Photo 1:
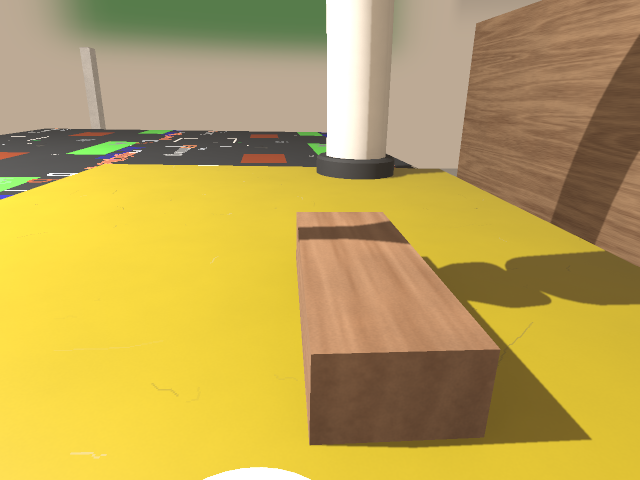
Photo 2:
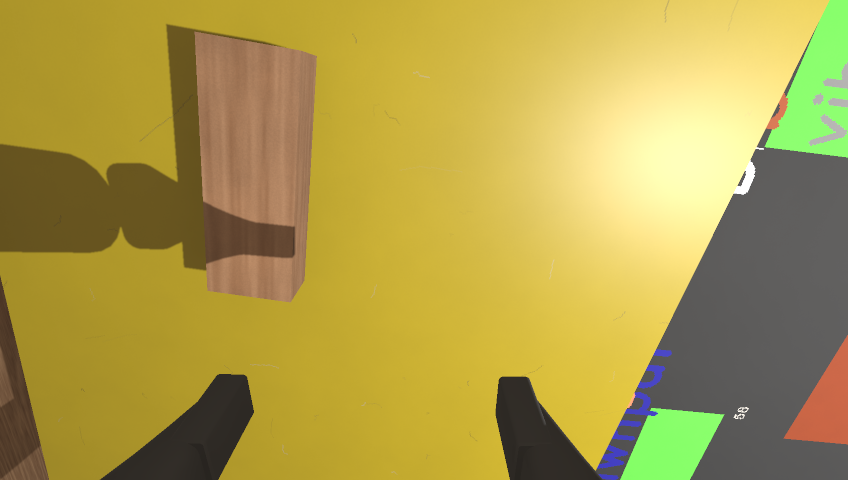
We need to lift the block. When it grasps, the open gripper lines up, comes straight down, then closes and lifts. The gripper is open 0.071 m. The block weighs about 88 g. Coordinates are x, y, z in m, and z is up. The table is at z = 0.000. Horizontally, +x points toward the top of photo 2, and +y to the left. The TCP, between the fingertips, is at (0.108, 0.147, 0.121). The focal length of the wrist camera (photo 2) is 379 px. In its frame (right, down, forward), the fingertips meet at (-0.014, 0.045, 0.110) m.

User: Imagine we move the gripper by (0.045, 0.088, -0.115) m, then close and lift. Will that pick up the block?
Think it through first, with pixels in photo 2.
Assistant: Open fingertips: (163, 165) and (297, 166)
Their height above the table: 0.006 m
Way in: a finger hits the block at (285, 159).
Answer: No
